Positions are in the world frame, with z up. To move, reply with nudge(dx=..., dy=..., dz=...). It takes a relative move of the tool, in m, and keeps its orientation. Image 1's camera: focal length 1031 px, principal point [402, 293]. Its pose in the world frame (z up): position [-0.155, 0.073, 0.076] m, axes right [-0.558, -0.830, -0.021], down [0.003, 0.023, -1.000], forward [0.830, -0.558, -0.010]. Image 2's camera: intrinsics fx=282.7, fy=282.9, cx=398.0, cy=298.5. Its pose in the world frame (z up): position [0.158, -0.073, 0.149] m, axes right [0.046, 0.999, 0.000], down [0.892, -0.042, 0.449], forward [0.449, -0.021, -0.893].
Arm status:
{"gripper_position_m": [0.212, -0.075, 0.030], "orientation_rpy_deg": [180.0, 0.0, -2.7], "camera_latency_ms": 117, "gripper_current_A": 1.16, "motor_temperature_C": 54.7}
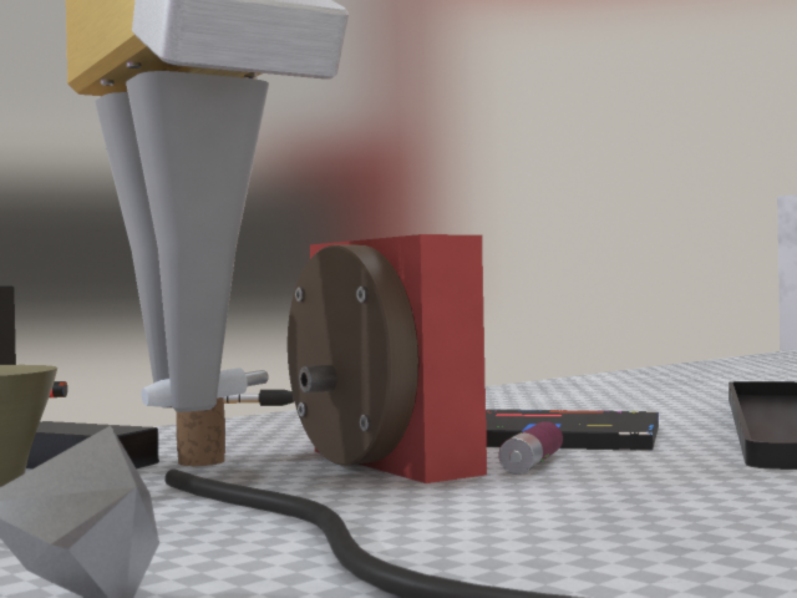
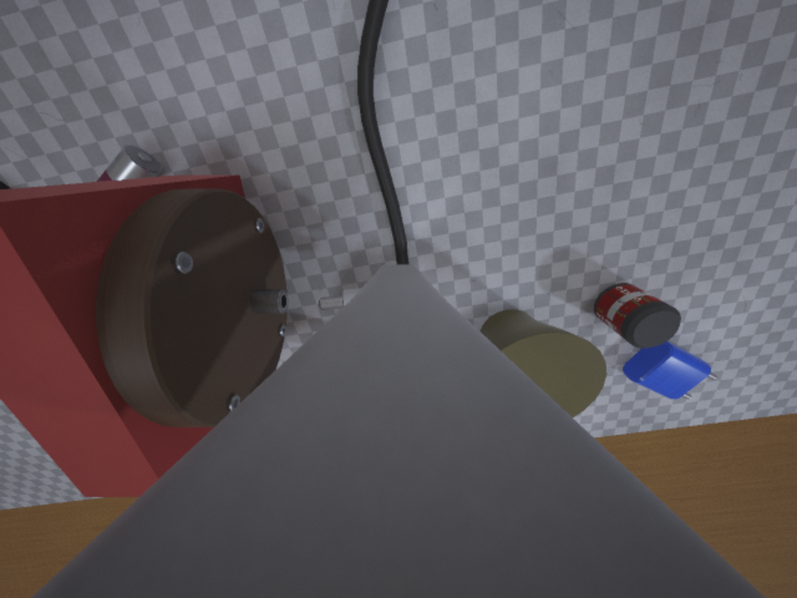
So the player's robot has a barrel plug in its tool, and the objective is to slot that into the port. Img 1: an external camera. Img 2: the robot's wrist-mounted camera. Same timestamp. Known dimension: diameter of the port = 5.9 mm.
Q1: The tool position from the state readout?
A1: [0.212, -0.075, 0.030]
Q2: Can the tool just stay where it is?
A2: nudge(dx=0.000, dy=0.000, dz=0.000)
